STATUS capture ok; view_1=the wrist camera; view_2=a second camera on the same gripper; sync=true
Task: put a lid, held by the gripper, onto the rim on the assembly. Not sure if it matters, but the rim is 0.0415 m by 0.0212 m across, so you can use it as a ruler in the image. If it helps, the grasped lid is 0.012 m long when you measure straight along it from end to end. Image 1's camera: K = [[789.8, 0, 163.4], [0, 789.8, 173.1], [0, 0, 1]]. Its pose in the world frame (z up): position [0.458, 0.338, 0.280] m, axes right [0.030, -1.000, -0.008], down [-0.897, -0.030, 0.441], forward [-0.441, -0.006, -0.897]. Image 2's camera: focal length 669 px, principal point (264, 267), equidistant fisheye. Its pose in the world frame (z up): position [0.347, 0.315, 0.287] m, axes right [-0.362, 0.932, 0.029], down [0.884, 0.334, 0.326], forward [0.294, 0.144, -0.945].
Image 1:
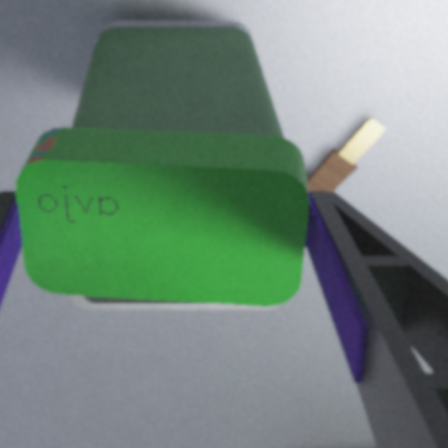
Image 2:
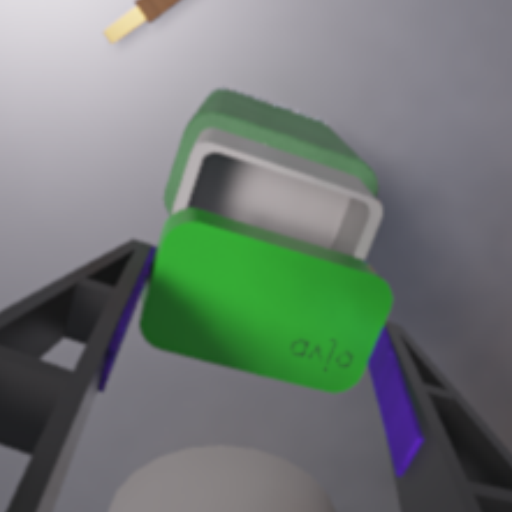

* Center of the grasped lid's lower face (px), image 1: (167, 197)
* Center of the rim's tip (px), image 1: (177, 262)
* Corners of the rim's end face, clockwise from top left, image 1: (63, 213), (291, 213), (284, 309), (70, 309)
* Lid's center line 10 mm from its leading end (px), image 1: (161, 229)
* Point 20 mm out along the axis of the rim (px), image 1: (178, 328)
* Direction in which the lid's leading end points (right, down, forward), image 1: [0.10, -0.49, 0.87]
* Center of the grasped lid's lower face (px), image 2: (260, 292)
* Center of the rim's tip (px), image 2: (276, 218)
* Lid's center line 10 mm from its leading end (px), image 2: (266, 309)
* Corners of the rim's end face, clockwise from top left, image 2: (195, 138), (387, 203), (350, 293), (164, 234)
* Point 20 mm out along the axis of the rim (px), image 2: (281, 247)
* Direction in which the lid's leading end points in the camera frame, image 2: [-0.14, -0.30, 0.94]
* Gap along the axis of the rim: 2.9 mm
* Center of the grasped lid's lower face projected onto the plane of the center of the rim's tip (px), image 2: (259, 287)
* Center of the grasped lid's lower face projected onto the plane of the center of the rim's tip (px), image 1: (167, 190)
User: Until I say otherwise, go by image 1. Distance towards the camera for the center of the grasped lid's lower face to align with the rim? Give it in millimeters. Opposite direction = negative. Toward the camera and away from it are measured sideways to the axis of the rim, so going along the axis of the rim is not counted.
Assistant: -15.4
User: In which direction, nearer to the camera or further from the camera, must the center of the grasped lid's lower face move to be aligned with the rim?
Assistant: Further
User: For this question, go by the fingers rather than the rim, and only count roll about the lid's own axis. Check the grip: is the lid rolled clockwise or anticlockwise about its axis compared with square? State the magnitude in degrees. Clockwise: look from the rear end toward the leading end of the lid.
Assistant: 0 degrees
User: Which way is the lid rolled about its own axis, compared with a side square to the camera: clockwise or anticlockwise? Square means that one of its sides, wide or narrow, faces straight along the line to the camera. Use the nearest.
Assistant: Anticlockwise
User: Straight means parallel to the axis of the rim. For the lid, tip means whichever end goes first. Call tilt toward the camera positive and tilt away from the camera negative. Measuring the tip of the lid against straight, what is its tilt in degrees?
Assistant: +3°
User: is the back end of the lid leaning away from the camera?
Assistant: yes
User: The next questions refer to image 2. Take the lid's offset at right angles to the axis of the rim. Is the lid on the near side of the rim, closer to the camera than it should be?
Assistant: No
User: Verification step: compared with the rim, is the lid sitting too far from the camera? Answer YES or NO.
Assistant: YES
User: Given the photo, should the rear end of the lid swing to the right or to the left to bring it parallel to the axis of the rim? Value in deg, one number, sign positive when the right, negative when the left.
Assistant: -6
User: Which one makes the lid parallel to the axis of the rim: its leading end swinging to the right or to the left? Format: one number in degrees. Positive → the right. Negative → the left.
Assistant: 6
